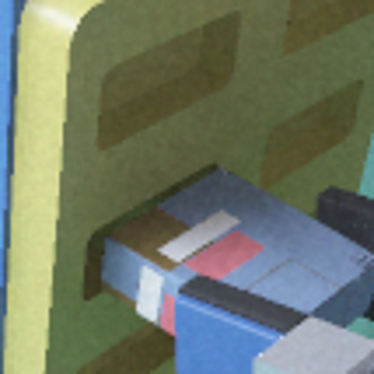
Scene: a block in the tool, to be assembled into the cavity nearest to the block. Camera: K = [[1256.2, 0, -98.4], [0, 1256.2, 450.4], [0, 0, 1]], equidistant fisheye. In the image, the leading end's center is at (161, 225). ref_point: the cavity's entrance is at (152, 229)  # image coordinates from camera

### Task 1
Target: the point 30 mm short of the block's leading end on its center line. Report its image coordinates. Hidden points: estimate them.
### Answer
(276, 294)

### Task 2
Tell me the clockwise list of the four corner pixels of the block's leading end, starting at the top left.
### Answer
(105, 235), (219, 168), (211, 215), (99, 286)

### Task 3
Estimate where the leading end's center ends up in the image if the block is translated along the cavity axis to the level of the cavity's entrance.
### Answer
(157, 222)

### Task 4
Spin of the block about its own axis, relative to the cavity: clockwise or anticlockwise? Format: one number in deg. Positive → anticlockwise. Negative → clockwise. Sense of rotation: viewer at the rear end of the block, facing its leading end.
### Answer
0.0

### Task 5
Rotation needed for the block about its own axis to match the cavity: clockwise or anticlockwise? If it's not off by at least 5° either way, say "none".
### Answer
none

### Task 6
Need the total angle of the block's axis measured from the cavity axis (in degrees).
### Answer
0.3°
